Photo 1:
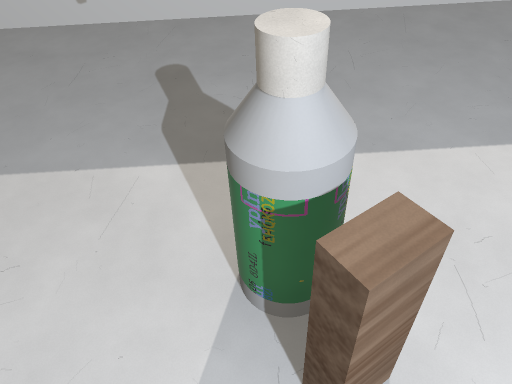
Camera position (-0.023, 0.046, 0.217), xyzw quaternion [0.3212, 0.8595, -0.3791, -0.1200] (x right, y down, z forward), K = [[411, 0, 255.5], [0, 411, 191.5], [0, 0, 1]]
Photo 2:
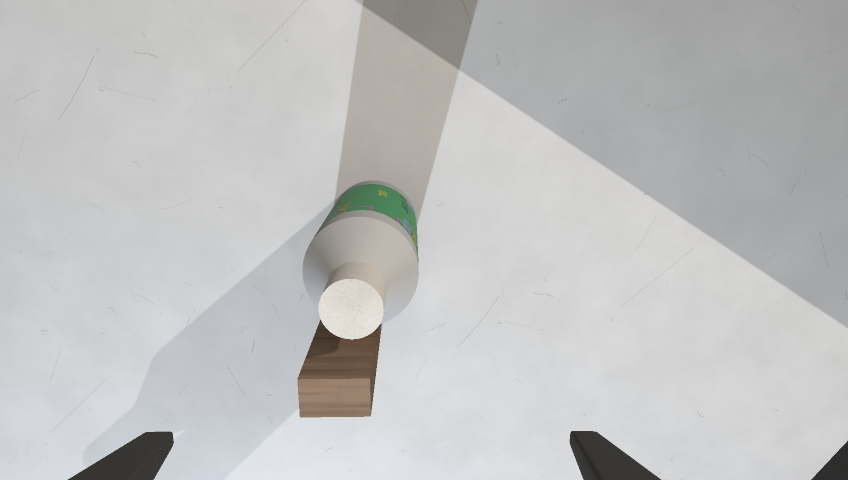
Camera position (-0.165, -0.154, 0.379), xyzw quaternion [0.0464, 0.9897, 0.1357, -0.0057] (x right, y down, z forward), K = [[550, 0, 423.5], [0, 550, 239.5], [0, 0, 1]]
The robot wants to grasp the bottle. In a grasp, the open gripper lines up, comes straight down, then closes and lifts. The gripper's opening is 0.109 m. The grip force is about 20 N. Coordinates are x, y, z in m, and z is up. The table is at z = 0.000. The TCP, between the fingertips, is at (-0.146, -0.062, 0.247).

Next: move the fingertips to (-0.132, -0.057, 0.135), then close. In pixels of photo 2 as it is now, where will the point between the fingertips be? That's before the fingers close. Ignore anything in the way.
(360, 305)

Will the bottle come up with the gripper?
Yes.

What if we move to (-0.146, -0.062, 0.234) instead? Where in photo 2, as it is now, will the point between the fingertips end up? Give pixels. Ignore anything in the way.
(376, 410)

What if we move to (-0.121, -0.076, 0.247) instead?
(274, 403)

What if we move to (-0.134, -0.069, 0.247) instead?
(327, 421)

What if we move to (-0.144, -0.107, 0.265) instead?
(335, 314)

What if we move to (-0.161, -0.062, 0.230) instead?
(425, 398)
